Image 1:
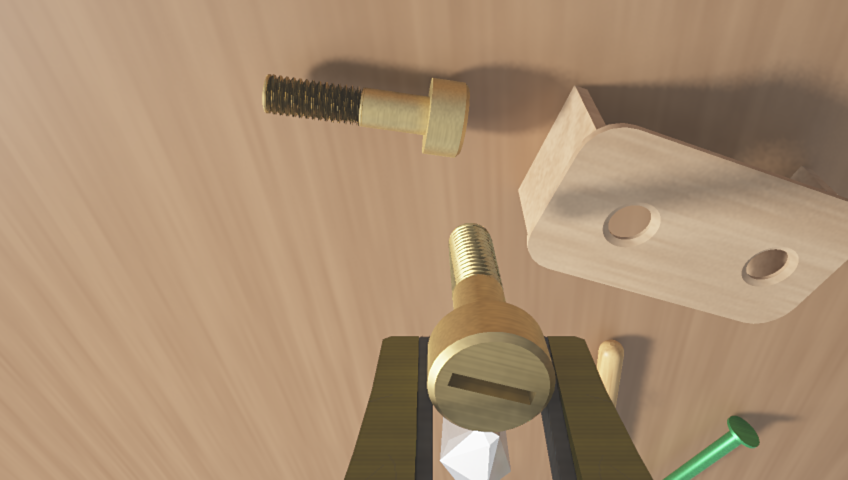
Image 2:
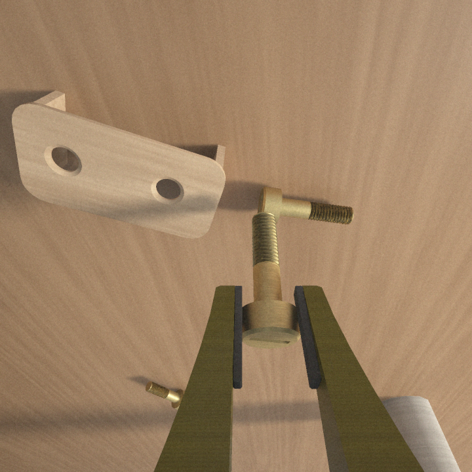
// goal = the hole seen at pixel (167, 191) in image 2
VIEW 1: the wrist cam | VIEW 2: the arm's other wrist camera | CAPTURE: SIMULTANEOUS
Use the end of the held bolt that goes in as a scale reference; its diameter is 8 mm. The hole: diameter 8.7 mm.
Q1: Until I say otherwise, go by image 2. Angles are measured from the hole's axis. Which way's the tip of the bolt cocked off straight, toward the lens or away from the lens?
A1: Toward
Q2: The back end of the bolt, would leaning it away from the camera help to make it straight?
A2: No
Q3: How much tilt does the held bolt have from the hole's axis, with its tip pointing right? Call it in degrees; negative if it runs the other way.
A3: -2
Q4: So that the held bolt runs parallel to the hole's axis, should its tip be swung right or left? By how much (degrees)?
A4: right, 2°
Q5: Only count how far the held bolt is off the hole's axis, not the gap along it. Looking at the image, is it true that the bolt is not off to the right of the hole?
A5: No
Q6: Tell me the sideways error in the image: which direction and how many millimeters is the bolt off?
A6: Right, 33 mm
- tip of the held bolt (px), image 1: [470, 241]
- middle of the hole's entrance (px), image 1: [631, 225]
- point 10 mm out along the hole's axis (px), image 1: [646, 257]
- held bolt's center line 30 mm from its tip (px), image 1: [484, 340]
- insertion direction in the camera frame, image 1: [0.00, -0.63, 0.78]
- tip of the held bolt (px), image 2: [263, 219]
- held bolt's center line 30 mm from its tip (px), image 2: [268, 304]
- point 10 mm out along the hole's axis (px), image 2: [161, 207]
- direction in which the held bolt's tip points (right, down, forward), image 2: [0.01, -0.80, 0.60]
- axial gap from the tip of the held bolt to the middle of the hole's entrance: 11 mm
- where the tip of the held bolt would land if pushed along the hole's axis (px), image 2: [262, 201]
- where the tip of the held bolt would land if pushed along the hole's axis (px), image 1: [467, 208]
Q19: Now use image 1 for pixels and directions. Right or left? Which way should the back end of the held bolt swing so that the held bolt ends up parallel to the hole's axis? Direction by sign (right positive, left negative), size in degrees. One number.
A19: -5
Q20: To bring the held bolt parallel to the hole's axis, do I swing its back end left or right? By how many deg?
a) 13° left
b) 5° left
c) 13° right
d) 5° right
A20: b
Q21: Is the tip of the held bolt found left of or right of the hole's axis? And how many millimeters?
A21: left, 30 mm
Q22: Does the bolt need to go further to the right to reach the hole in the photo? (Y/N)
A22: Y
